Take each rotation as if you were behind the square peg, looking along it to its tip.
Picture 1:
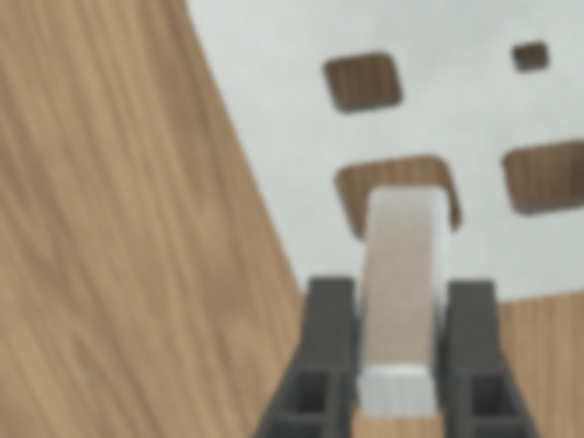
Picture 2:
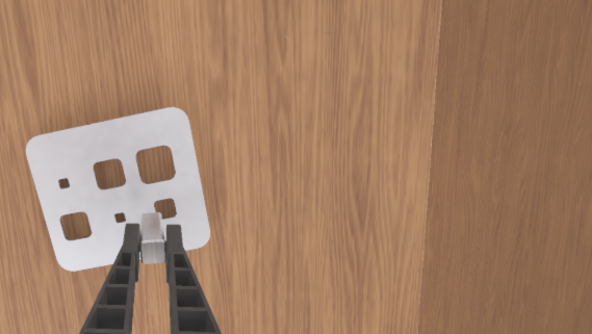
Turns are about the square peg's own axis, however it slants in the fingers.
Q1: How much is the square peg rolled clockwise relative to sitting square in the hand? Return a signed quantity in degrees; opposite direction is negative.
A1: -5

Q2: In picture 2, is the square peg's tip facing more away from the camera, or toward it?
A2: away
